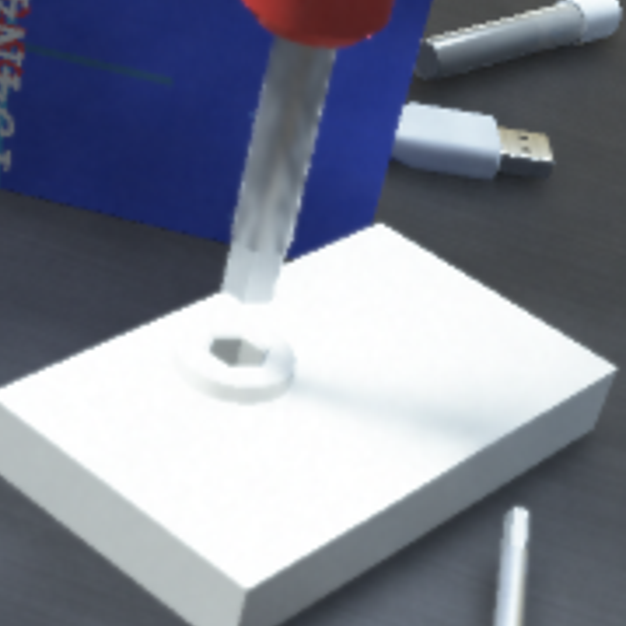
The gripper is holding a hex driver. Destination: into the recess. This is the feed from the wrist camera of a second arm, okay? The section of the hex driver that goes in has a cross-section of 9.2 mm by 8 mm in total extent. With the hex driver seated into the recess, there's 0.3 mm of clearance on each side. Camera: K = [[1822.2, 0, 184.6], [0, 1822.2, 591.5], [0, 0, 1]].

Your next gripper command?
It's lined up and straight, so guide it straight in.
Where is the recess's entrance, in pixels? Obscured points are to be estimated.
(236, 348)
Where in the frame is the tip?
(248, 292)
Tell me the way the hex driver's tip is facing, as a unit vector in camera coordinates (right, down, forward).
[-0.17, 0.73, 0.66]
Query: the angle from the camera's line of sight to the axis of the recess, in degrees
57
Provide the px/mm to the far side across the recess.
3.4
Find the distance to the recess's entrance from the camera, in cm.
29.6 cm
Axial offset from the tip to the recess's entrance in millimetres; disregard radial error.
10.8 mm
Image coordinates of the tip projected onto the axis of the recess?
(249, 291)
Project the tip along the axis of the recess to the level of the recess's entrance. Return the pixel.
(235, 348)
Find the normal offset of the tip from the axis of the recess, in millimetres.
0.2
